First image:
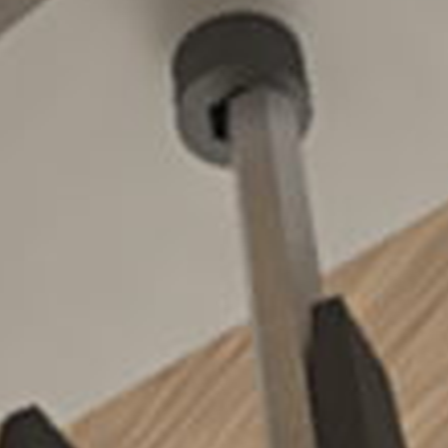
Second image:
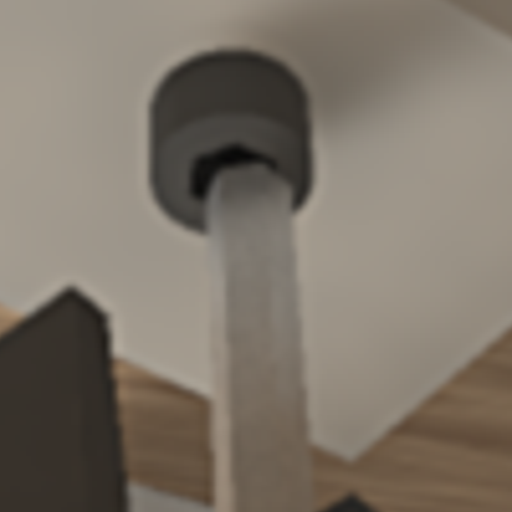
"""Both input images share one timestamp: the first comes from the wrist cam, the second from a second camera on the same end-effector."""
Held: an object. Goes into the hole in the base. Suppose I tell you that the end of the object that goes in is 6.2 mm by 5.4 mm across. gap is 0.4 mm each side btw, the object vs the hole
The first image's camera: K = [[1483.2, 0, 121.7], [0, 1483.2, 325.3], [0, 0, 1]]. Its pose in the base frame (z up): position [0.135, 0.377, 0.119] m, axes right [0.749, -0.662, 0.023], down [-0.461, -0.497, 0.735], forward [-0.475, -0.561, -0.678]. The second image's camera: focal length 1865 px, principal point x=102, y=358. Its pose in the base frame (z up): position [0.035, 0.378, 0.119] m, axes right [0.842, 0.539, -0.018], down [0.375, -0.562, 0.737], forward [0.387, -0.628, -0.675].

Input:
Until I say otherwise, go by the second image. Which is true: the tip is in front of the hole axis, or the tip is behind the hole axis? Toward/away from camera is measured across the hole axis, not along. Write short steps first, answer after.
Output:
The second image: tip at x=248, y=190, hole at x=232, y=178
The first image: tip at x=260, y=110, hole at x=244, y=117
Let g be the gap along the axis, d the offset away from the second image's camera, and s the offset to the right in the second image
s ≈ 1.1 mm
In the second image it looks 0.9 mm out along the axis: 0.67 g + 0.74 d = 0.9
In the first image it looks 1.4 mm across the axis (right is positive): 0.94 d + 0.34 s = 1.4
Solving: g = 0.1 mm, d = 1.1 mm
Final answer: behind

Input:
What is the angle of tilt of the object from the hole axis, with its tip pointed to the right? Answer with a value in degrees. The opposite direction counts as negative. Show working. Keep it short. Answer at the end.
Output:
Tip at x=248, y=190
20 mm back along its center line: x=259, y=398
If it were straight, that would be at x=259, y=398
The difference has a component of 0.0 px to the right
At about 15.39 px/mm, that's 0.0 / 15.39 = 0.0 mm
Its tail end leans asin(0.0 / 20) = 0° that way
Final answer: 0

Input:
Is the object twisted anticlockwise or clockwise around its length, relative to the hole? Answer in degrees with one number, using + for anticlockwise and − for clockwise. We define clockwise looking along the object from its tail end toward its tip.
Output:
-13
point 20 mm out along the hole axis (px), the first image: x=264, y=282
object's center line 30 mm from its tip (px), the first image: x=295, y=372
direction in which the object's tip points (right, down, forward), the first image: [-0.02, -0.74, 0.68]
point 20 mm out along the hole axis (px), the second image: x=240, y=385
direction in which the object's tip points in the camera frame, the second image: [0.02, -0.74, 0.68]
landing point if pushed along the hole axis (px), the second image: x=248, y=189
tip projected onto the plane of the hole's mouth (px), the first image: x=259, y=109
